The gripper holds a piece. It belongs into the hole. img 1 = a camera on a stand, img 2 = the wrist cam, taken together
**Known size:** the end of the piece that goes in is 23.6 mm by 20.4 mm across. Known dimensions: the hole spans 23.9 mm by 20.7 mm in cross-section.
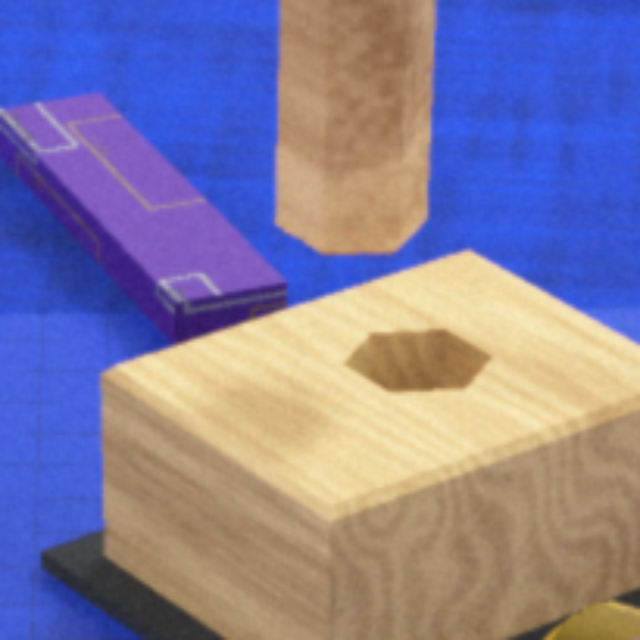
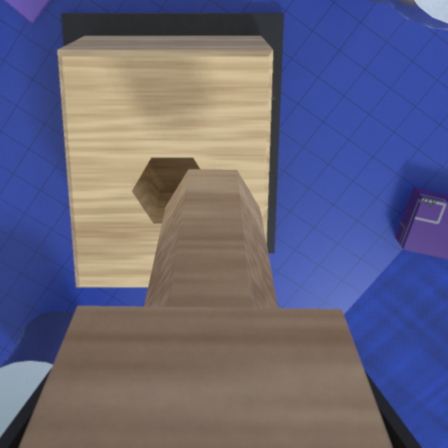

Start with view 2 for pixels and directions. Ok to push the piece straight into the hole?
Not yet. Shift the piece 1.10 cm left and 0.55 cm to the far side. Then guide it straight in.
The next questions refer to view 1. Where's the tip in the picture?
(351, 227)
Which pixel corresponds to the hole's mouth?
(417, 360)
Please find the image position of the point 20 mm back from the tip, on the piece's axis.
(354, 108)
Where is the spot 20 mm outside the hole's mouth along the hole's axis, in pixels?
(420, 244)
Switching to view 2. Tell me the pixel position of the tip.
(212, 205)
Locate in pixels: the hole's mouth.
(172, 191)
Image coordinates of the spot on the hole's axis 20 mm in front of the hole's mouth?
(167, 223)
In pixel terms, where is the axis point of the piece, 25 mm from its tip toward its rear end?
(211, 260)
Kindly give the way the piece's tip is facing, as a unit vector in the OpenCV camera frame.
[0.02, -0.28, 0.96]
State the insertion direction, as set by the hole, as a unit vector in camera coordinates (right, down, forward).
[0.00, -0.27, 0.96]
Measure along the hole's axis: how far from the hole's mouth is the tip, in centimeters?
1.98 cm
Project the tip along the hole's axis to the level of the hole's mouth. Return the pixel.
(212, 176)
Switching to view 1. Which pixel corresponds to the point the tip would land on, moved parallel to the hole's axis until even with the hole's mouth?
(349, 342)
